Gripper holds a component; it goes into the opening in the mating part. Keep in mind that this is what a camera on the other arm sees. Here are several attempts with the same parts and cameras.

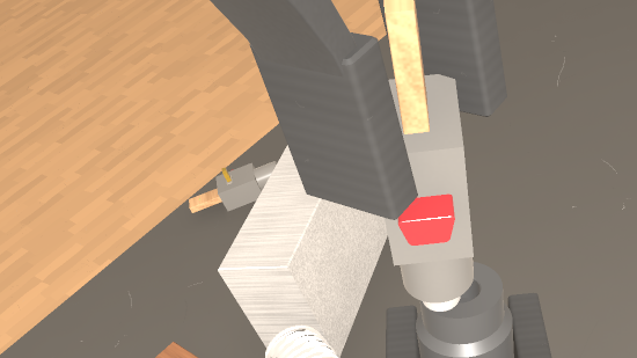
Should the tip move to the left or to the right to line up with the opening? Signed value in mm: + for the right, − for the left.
3.7

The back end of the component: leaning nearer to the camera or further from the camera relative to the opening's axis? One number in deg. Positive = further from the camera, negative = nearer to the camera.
-5
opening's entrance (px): (460, 288)
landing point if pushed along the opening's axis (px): (442, 307)

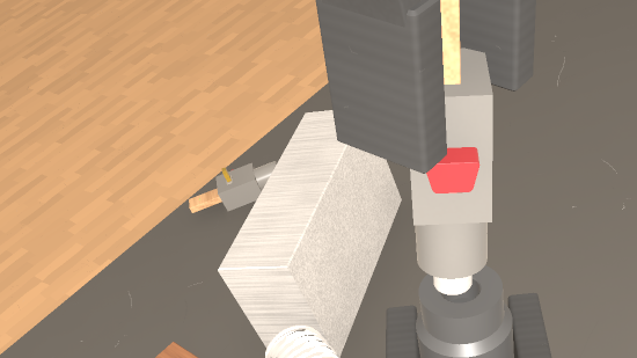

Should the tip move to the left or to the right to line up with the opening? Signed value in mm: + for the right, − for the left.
1.3

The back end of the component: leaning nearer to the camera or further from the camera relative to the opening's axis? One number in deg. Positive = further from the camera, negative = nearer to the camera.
5
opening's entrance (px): (460, 288)
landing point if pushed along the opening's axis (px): (454, 294)

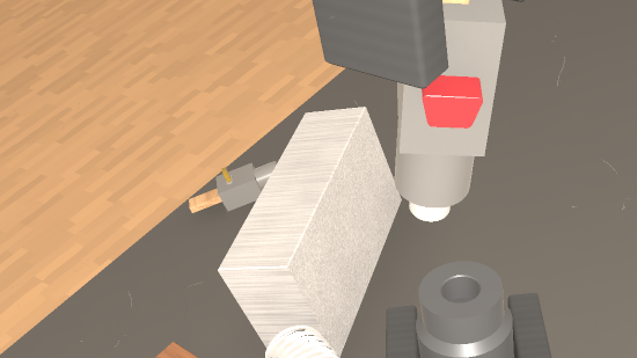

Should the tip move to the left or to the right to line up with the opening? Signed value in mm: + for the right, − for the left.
3.9

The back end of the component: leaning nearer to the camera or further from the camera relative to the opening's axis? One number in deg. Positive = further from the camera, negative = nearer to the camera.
-6
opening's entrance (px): (460, 288)
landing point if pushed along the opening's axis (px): (439, 289)

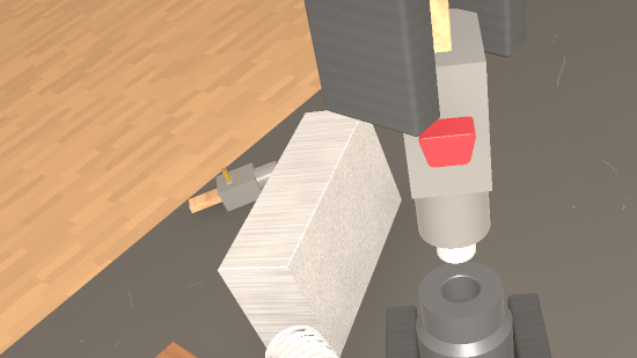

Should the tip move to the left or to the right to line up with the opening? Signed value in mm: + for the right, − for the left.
0.0

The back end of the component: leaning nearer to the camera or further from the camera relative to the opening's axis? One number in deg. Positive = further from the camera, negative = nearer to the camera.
0
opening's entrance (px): (460, 288)
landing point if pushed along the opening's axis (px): (460, 288)

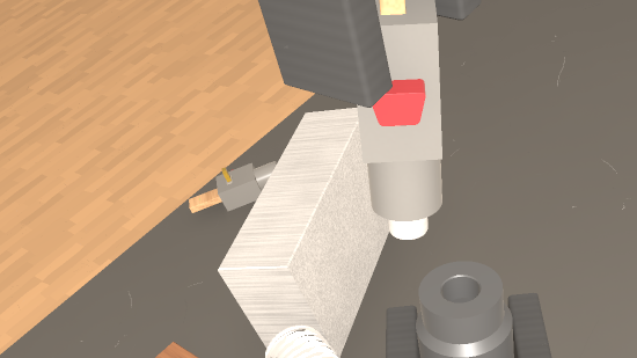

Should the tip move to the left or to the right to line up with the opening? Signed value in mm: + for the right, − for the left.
8.0

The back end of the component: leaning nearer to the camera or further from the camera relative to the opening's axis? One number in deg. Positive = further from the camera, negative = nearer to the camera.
5
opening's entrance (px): (460, 288)
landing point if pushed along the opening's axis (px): (415, 277)

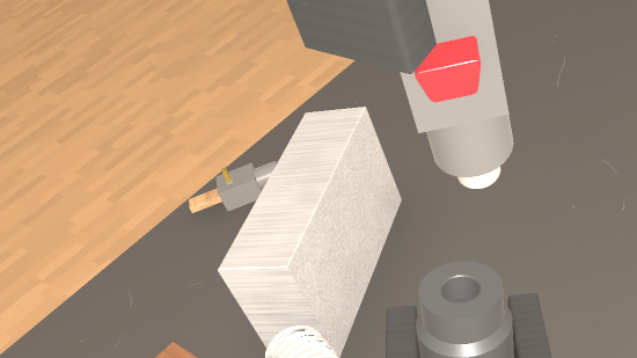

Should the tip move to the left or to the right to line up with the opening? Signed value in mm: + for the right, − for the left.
-4.9

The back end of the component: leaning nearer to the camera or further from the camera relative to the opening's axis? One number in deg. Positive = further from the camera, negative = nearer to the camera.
-10
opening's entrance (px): (460, 288)
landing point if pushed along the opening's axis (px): (488, 299)

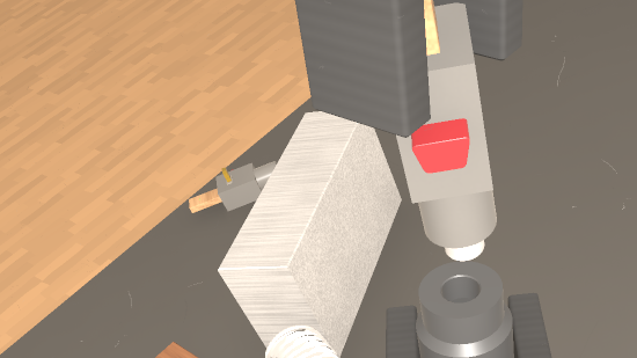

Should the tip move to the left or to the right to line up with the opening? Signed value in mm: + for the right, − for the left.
-1.5

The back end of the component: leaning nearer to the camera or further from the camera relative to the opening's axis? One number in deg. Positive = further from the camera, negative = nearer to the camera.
-2
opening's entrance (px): (460, 288)
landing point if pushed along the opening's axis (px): (469, 292)

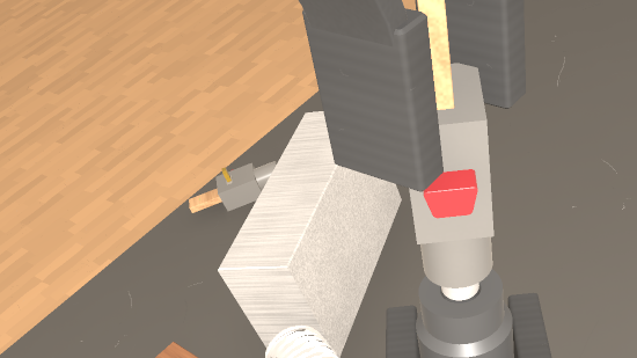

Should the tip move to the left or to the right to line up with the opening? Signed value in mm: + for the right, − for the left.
0.0

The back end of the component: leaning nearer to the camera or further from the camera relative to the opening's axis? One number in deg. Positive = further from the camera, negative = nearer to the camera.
0
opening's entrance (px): (460, 288)
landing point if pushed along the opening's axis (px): (460, 288)
